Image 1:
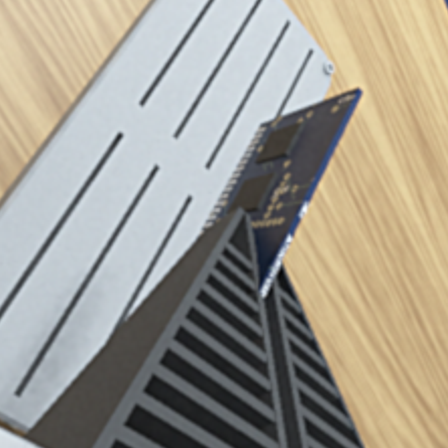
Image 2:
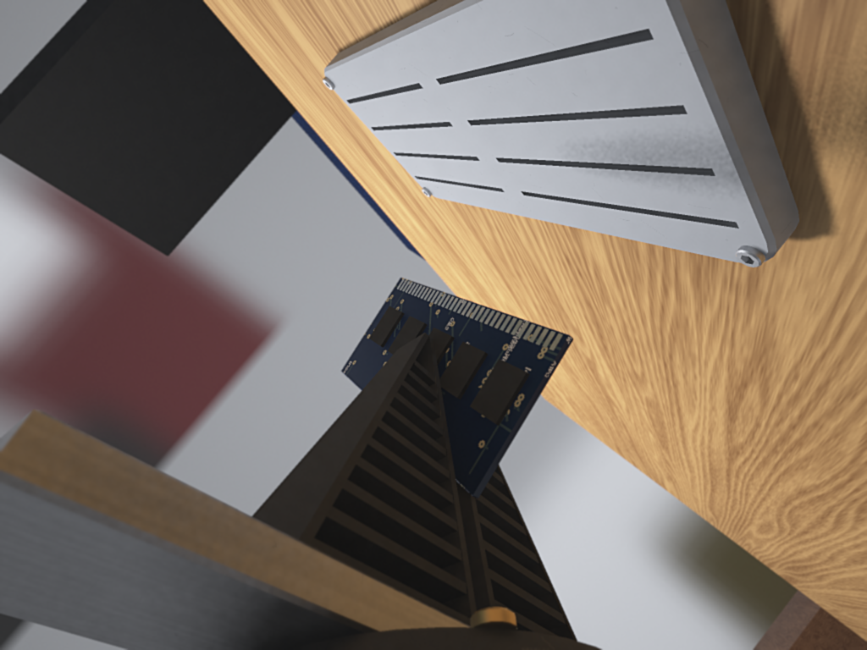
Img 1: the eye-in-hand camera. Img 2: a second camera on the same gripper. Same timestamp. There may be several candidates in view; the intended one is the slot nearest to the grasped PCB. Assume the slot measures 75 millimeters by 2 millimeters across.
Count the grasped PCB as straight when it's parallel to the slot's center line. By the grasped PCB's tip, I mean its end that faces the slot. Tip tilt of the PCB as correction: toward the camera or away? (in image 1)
As correction, the tip should be tilted 8° toward the camera.
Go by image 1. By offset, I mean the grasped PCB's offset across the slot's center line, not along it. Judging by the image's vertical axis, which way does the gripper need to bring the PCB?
Down
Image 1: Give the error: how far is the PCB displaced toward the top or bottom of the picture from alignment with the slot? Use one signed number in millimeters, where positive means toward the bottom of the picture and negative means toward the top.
-1.7 mm
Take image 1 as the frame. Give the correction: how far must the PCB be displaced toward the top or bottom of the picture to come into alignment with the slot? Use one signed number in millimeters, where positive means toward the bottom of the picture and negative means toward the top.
+1.7 mm
